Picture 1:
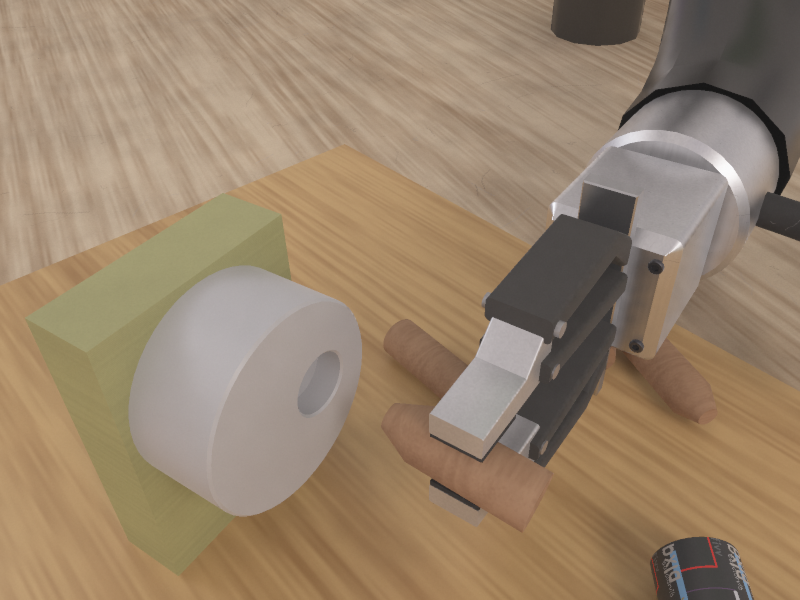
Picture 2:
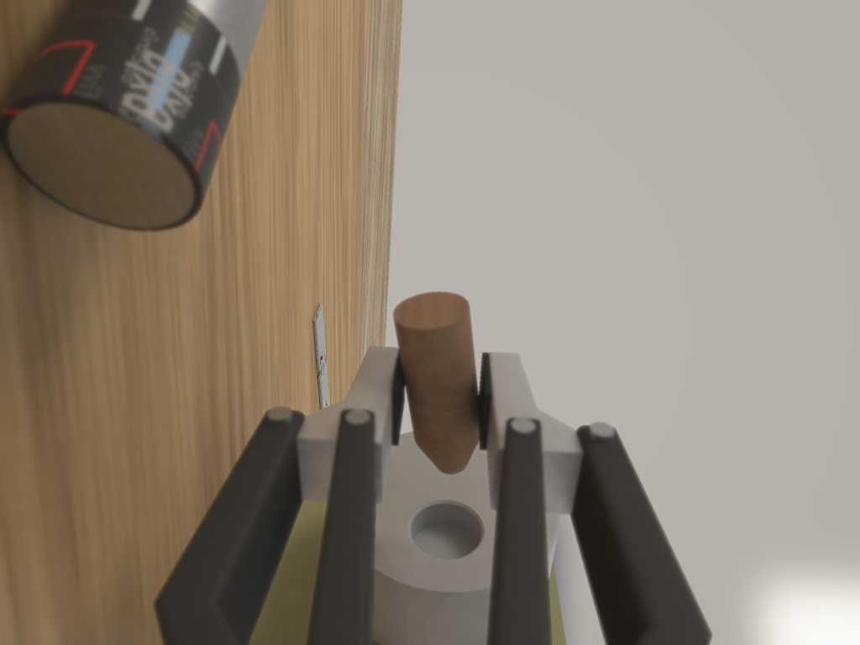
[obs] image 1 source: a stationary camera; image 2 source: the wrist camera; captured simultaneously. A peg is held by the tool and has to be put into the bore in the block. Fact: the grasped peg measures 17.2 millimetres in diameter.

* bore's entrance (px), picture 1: (321, 383)
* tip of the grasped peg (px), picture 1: (389, 415)
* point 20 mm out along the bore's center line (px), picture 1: (377, 411)
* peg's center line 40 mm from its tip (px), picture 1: (517, 490)
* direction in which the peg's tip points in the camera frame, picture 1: [-0.84, -0.44, 0.33]
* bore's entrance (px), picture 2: (446, 528)
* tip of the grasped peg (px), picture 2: (452, 463)
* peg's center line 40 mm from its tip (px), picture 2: (434, 332)
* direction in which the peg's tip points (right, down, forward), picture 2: [0.12, 0.86, 0.50]
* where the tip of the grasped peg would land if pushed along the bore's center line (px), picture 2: (448, 528)
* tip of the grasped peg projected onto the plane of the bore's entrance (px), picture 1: (321, 382)
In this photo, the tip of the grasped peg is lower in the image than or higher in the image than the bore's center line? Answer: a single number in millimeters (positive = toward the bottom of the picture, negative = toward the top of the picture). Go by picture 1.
-0.3
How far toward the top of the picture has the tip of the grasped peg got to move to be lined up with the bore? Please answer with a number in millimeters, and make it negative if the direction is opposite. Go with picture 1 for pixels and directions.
-0.3
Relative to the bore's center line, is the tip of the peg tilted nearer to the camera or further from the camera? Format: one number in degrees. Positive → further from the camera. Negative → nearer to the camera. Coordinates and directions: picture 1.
-8
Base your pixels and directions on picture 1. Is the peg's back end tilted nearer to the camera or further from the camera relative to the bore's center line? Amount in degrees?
further, 8 deg
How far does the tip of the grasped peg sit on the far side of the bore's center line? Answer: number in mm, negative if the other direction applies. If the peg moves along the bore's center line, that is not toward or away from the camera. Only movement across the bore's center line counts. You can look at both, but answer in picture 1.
-0.4
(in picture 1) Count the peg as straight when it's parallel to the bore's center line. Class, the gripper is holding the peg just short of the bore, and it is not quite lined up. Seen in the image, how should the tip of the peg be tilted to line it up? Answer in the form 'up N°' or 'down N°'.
down 4°
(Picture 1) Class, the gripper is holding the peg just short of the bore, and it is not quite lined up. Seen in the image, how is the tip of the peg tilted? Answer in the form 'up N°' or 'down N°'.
up 4°
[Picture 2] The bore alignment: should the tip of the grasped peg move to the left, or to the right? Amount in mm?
left, 0.5 mm
